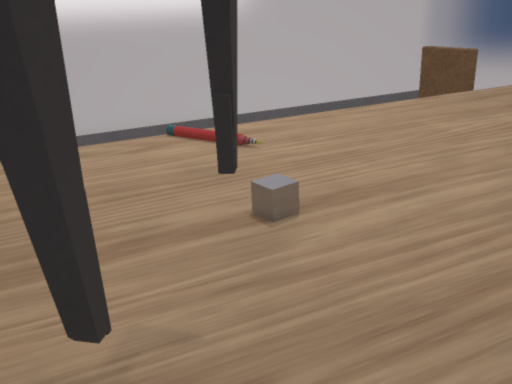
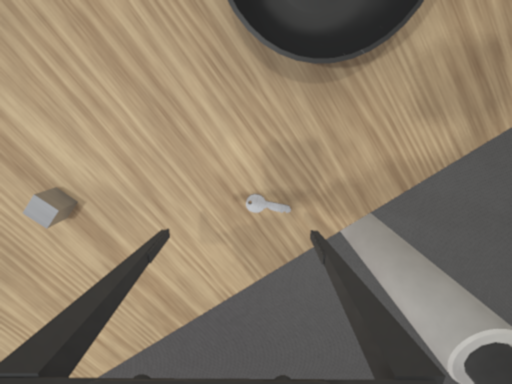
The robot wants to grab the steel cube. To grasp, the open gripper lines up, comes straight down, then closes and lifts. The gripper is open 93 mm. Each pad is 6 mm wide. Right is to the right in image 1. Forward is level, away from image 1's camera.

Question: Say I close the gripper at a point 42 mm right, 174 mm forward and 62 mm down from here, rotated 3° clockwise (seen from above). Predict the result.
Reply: It slips out as the fingers close.
